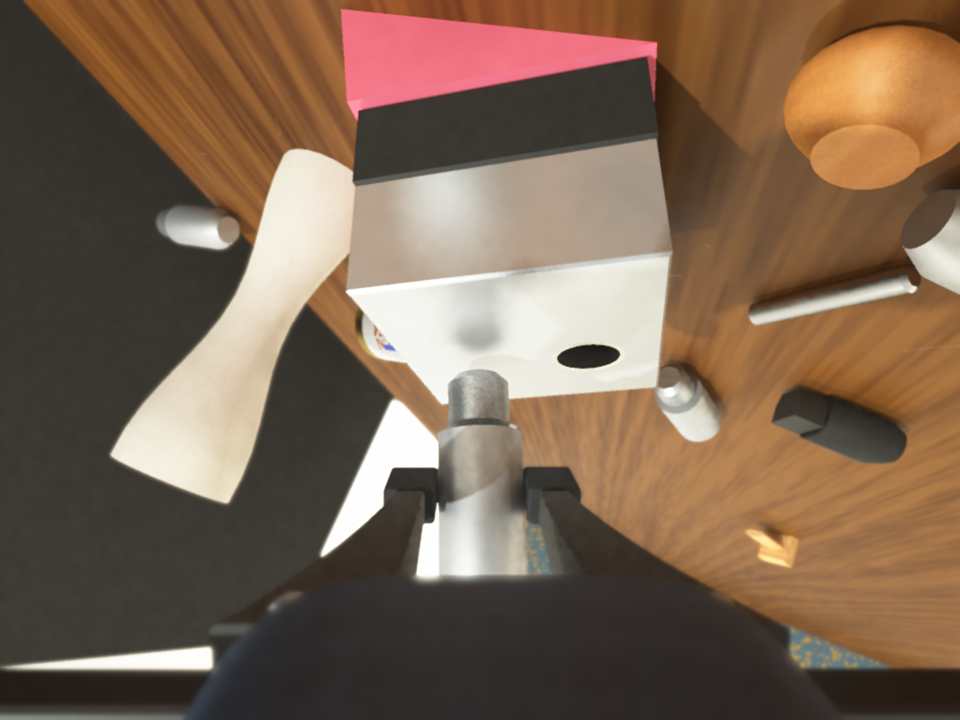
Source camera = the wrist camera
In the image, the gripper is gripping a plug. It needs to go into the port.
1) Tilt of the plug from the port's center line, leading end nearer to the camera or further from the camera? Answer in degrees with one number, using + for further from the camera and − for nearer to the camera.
-4
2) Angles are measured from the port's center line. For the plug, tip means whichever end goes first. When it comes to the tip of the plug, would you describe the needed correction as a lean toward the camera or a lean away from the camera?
Away
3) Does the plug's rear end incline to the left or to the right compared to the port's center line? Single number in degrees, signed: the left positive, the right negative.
-1
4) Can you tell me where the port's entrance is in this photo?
(588, 356)
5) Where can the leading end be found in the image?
(477, 375)
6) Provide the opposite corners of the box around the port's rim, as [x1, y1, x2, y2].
[556, 344, 620, 368]
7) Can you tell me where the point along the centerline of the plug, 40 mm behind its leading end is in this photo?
(482, 554)
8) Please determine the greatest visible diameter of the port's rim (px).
64 px
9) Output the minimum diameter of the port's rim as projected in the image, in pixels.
24 px
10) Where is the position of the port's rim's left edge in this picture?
(556, 358)
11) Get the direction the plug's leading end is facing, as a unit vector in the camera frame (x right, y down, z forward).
[-0.02, -0.95, 0.32]
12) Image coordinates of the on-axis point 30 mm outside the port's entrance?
(598, 484)
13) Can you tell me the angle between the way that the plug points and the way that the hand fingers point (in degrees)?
63°
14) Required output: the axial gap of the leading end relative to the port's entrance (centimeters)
0.41 cm
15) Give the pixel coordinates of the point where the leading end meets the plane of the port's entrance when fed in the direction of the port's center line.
(477, 359)
